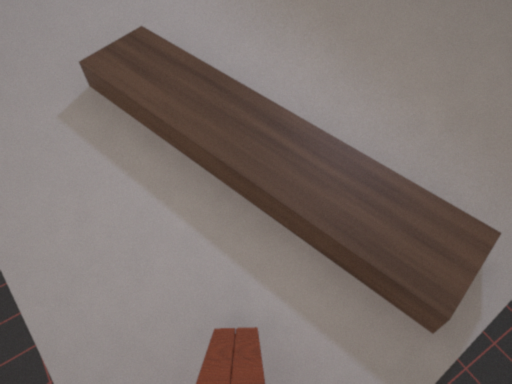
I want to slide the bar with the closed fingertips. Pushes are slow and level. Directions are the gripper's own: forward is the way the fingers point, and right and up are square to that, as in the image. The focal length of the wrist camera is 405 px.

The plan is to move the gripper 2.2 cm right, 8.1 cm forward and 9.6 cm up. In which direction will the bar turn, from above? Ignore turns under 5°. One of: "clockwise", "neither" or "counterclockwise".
counterclockwise

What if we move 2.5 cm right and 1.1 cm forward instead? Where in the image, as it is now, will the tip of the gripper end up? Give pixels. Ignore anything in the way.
(306, 331)

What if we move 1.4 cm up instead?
(235, 307)
